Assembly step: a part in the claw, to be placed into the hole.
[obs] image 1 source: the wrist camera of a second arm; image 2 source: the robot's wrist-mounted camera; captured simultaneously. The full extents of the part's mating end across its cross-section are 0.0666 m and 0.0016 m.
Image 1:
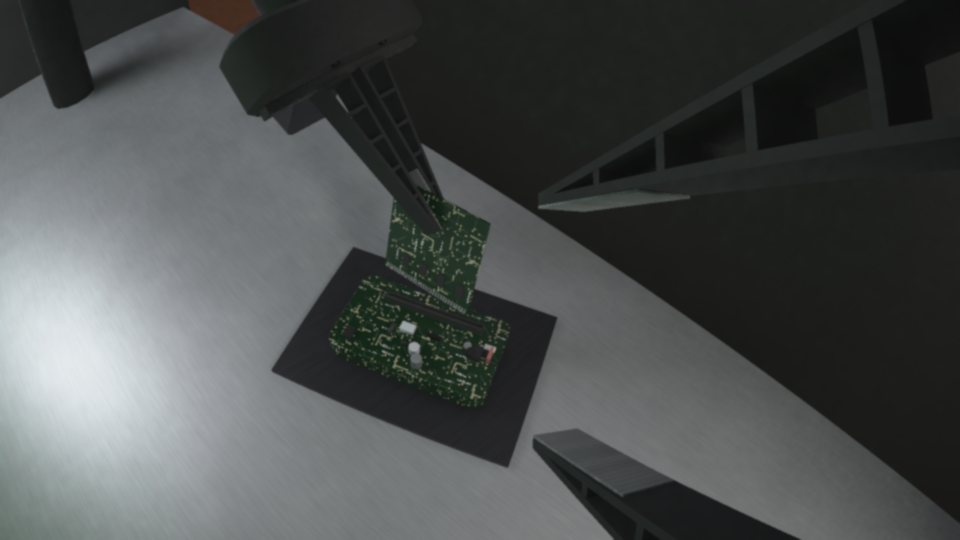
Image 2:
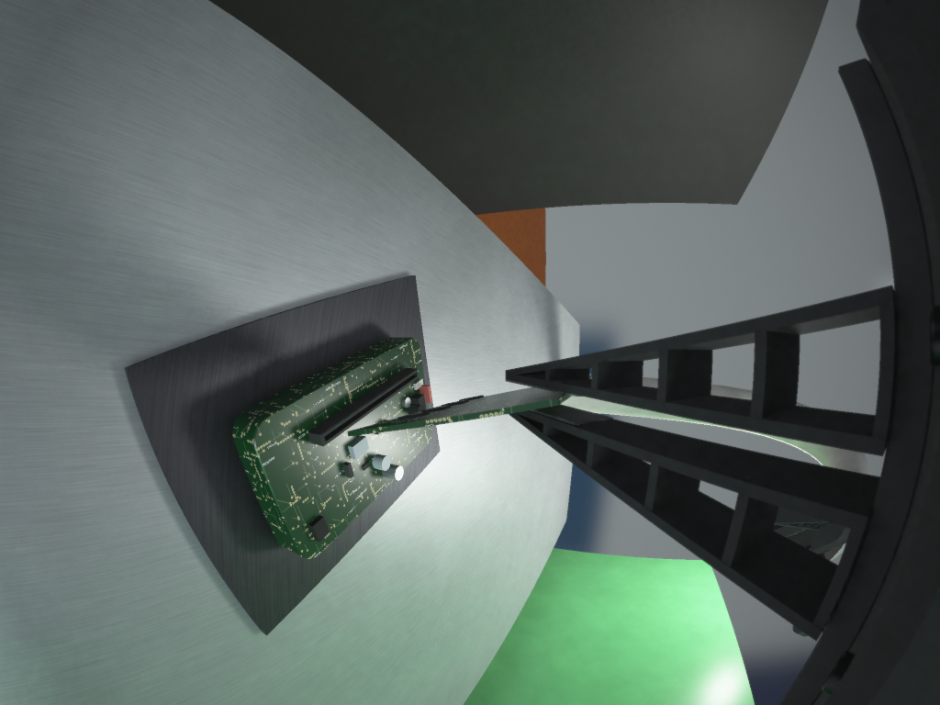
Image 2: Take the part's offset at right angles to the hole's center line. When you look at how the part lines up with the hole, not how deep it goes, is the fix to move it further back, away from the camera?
Yes

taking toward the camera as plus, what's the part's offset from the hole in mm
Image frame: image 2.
+5.9 mm

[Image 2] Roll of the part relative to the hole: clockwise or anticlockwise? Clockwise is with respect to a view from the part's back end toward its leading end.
clockwise

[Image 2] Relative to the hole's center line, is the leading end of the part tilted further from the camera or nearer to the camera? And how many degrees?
further, 6°

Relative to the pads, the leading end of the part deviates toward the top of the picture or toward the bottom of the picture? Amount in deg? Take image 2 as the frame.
down, 14°

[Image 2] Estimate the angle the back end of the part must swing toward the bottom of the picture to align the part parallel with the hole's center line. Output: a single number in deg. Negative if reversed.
13

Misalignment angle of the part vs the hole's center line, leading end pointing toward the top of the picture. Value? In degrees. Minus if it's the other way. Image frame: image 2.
-13

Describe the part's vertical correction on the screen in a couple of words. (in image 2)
Move it up

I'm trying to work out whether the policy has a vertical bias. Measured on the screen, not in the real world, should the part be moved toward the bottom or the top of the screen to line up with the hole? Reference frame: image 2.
Top
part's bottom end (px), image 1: (424, 289)
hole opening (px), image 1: (434, 310)
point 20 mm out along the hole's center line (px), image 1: (435, 291)
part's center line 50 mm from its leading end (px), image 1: (436, 222)
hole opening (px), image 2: (377, 401)
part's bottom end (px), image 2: (408, 416)
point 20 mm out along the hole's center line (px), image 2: (417, 406)
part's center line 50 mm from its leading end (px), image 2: (533, 394)
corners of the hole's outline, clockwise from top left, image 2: (325, 435), (416, 372), (416, 376), (326, 440)
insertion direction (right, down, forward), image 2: [-0.91, -0.02, 0.41]
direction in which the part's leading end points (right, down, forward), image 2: [-0.86, 0.22, 0.45]
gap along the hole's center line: 20.1 mm
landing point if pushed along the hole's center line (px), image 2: (367, 411)
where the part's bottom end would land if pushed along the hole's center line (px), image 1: (423, 307)
